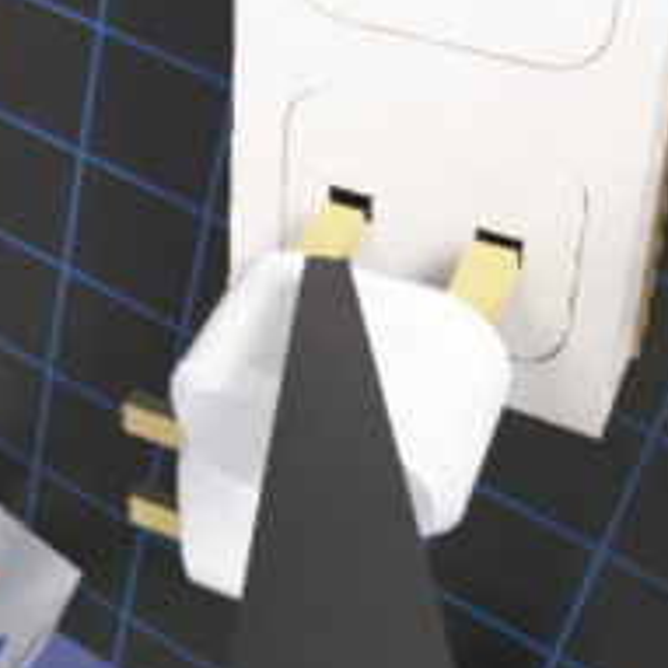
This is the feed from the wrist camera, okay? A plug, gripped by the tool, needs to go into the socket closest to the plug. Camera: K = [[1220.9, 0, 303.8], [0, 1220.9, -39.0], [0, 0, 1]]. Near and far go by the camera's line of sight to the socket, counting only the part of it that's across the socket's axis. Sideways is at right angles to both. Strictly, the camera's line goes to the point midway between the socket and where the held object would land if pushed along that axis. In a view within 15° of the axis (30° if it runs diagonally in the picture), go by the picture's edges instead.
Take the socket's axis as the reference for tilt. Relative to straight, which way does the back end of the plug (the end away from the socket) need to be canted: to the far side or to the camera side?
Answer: Camera side
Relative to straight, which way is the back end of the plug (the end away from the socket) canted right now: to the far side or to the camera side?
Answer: Far side
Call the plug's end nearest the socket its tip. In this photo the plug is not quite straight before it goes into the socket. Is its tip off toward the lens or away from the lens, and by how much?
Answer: Toward the lens, 11°
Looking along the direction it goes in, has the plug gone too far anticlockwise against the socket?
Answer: Yes
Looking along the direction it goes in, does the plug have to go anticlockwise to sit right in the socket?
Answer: No
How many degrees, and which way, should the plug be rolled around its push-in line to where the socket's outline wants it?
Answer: 2° clockwise.
